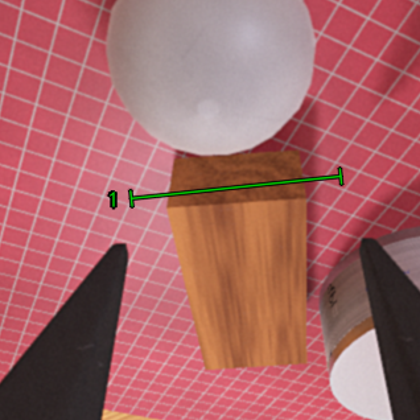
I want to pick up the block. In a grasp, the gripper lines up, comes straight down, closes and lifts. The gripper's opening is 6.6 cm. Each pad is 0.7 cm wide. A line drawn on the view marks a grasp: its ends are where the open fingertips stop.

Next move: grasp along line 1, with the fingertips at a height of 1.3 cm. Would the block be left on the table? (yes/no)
no
